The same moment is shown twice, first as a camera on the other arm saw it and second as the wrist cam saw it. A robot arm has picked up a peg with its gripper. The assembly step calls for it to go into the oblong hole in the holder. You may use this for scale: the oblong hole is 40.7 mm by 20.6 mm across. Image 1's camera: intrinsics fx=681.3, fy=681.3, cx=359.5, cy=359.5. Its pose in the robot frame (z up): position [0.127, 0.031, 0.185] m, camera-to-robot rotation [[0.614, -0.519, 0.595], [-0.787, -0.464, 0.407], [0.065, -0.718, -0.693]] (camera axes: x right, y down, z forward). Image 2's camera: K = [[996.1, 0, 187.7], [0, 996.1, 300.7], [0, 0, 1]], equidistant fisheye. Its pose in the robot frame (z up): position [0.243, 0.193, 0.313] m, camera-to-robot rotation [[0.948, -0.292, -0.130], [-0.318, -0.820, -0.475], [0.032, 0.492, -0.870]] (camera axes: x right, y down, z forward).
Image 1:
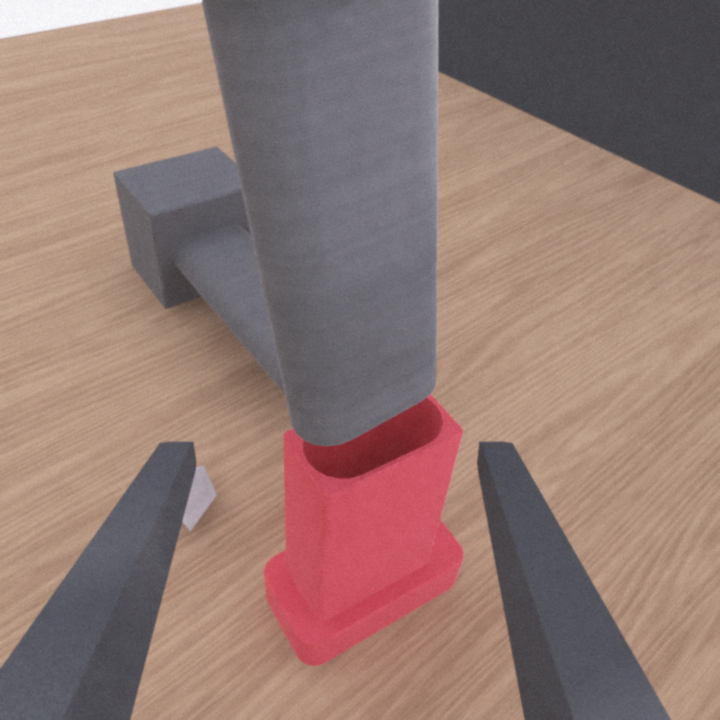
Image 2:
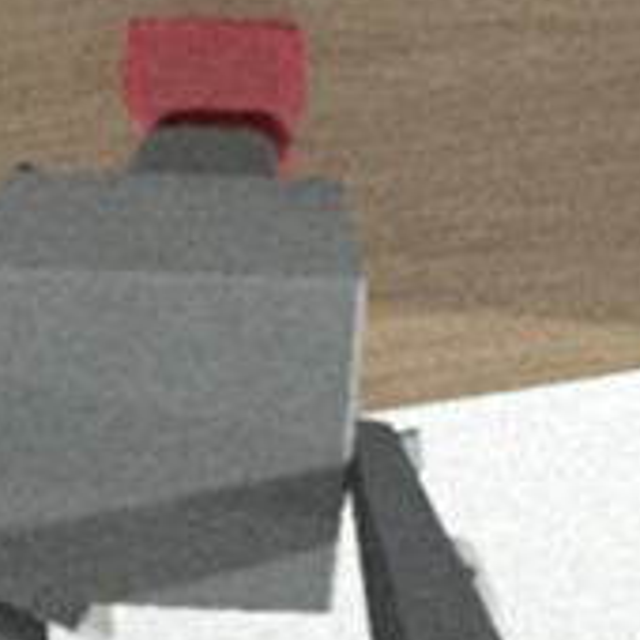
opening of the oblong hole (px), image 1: (374, 431)
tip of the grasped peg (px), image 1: (364, 396)
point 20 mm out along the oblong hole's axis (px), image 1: (381, 379)
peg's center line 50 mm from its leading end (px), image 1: (347, 221)
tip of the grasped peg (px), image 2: (205, 163)
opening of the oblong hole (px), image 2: (219, 142)
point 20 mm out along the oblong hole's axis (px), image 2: (223, 168)
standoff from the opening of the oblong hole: 1.62 cm
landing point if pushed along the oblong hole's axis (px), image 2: (203, 142)
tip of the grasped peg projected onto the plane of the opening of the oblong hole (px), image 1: (360, 438)
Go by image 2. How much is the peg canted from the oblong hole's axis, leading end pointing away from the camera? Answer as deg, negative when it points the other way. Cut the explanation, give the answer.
6
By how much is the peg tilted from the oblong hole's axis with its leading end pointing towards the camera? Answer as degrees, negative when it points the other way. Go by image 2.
-6
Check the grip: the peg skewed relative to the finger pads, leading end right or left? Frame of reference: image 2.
right
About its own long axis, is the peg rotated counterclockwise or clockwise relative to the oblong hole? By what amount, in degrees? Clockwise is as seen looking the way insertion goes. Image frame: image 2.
counterclockwise, 2 deg
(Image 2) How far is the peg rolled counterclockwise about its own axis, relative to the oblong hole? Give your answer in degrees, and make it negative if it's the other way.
2
